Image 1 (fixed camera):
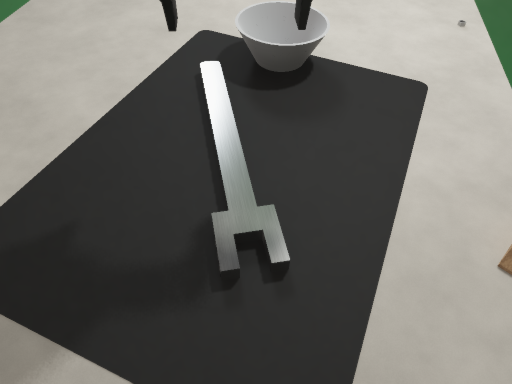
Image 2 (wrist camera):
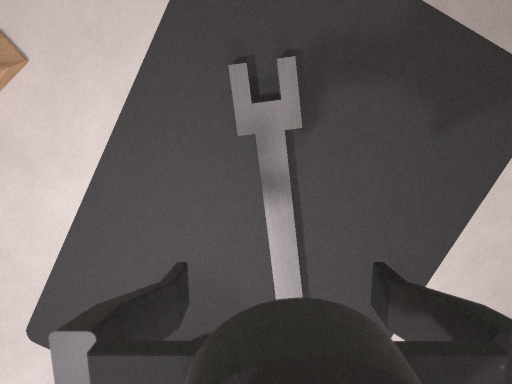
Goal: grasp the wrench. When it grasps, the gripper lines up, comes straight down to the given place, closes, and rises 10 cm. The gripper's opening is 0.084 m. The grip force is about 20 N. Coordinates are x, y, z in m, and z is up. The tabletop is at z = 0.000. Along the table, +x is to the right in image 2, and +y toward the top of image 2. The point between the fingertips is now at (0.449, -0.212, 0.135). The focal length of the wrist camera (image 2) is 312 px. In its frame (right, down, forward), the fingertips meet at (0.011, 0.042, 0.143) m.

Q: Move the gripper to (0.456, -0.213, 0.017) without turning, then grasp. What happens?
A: The fingers miss it, and close on air.

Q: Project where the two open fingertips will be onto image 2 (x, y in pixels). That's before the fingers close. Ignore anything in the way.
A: (228, 218) and (330, 218)

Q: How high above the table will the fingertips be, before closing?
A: 0.017 m

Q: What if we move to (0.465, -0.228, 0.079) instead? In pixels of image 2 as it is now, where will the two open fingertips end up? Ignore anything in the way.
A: (233, 266) and (363, 266)

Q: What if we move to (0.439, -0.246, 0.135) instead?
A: (170, 349) and (345, 349)

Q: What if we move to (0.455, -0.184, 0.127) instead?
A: (203, 219) and (383, 219)

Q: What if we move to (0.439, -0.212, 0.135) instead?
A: (167, 284) and (351, 284)

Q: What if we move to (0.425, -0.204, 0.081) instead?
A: (169, 232) and (304, 231)

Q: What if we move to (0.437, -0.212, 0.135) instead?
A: (163, 283) and (346, 283)

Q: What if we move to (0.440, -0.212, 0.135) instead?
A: (169, 283) and (352, 283)

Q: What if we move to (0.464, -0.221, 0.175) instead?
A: (209, 362) and (458, 363)
